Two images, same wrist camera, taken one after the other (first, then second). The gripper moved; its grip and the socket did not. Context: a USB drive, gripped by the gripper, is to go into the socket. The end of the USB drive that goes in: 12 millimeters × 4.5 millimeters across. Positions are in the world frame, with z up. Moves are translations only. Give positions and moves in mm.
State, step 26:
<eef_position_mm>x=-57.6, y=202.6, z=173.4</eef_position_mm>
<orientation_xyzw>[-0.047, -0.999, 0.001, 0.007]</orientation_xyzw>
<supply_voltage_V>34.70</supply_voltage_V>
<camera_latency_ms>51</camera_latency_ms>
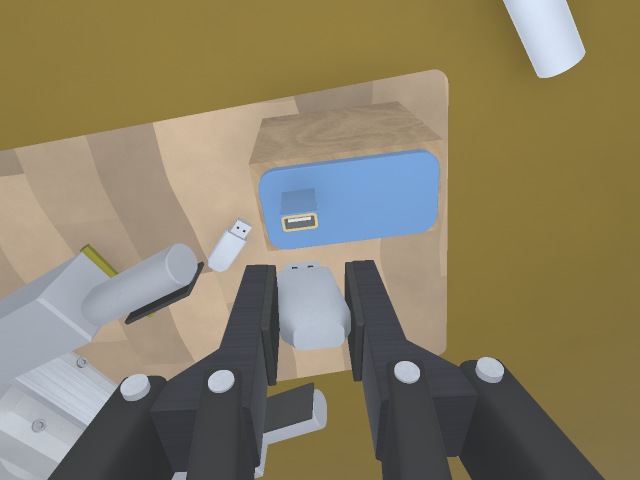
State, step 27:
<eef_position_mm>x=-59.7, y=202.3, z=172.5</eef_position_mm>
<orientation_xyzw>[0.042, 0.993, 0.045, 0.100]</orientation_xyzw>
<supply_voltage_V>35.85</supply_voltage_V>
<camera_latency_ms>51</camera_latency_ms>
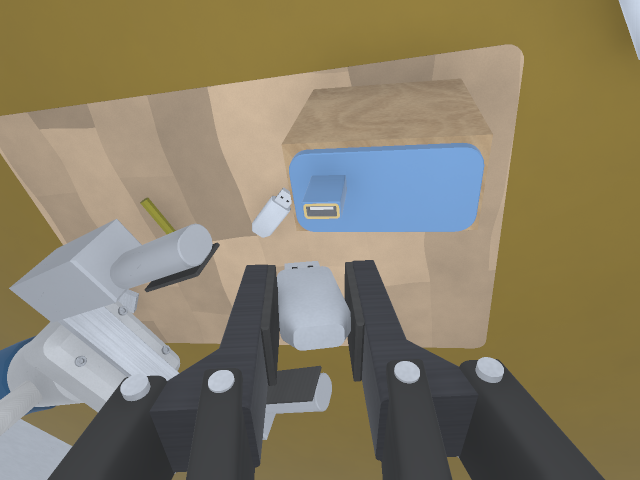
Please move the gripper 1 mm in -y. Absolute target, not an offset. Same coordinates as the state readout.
x=-59.7, y=201.3, z=172.5

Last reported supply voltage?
35.85 V

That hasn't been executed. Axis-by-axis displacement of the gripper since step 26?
x=-2.1, y=-0.3, z=-0.9
